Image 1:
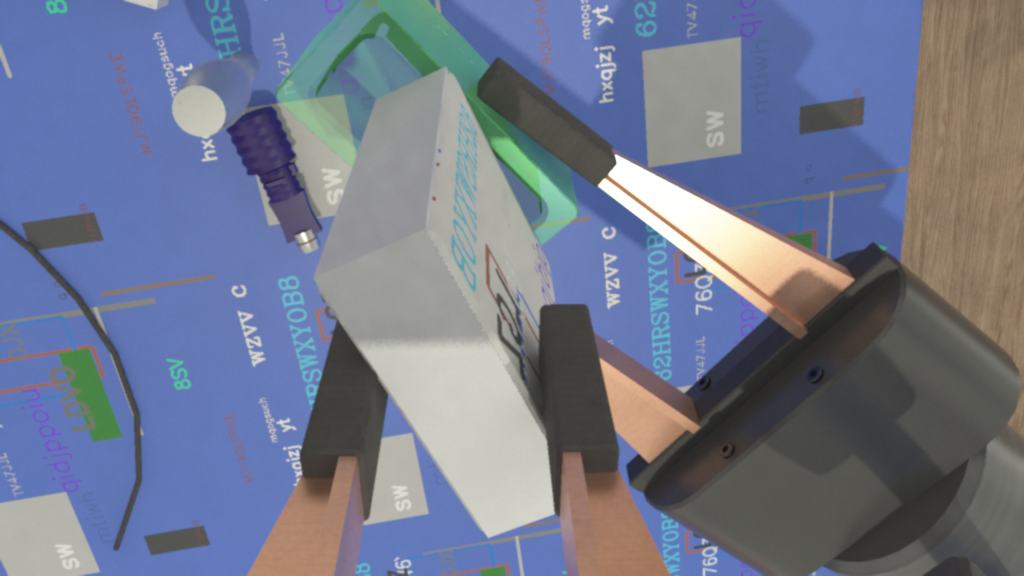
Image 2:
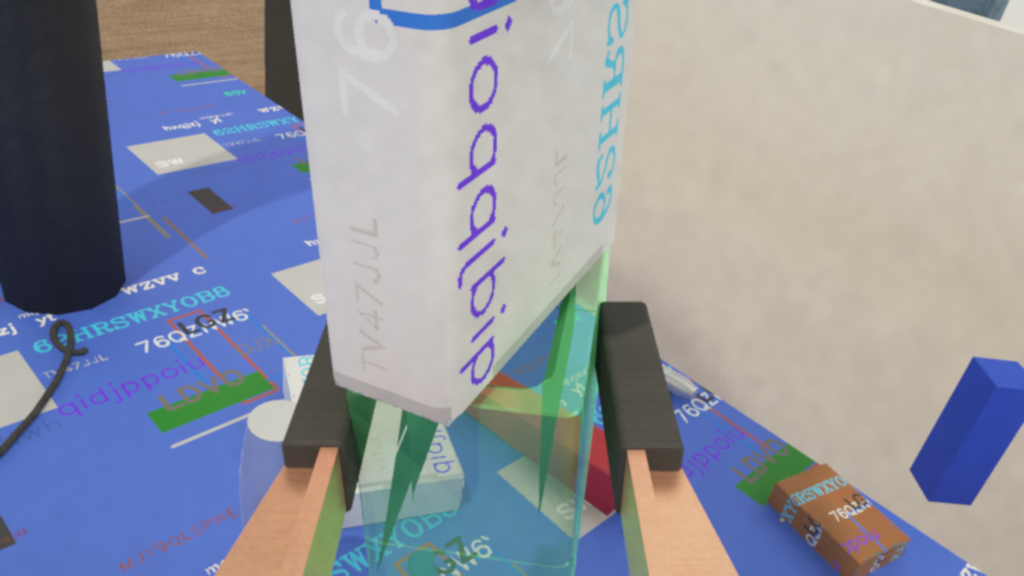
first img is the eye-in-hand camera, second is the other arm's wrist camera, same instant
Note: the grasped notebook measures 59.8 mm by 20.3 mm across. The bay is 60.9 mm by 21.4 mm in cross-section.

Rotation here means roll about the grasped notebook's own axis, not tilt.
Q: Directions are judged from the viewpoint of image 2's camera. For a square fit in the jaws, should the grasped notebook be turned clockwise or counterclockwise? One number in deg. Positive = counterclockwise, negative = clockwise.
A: -25
